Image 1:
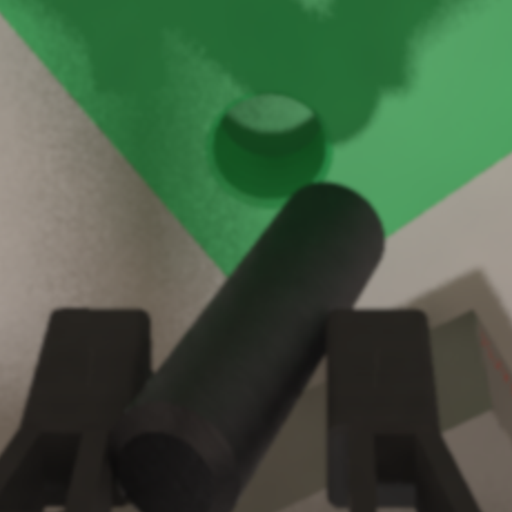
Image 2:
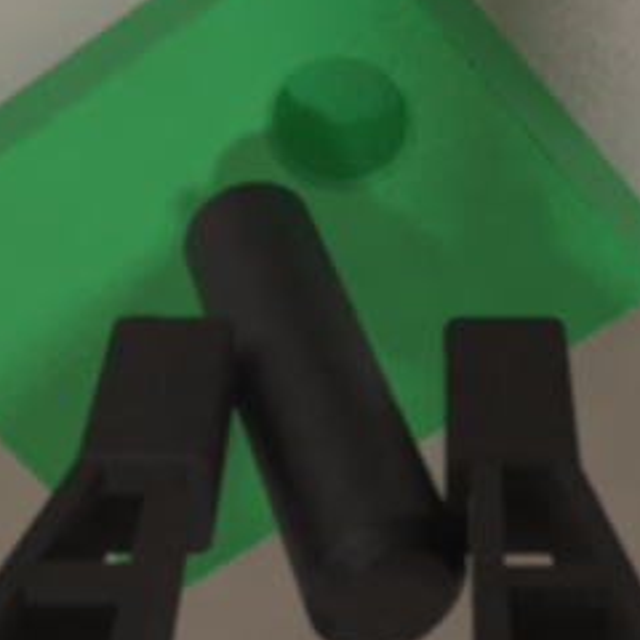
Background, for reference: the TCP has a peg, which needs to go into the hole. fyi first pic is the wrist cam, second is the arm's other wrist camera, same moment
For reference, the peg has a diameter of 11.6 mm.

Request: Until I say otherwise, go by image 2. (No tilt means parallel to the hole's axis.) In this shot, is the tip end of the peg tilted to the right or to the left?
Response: It's tilted to the left.
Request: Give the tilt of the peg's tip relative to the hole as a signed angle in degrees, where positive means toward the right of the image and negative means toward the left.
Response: -18°
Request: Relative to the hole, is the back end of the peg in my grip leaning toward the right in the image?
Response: Yes
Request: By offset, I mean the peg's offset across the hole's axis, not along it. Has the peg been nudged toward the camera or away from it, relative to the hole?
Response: Away from it
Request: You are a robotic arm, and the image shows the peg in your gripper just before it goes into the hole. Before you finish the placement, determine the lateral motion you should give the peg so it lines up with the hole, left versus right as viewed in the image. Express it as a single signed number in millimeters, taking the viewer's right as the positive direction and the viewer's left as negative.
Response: +7.5 mm
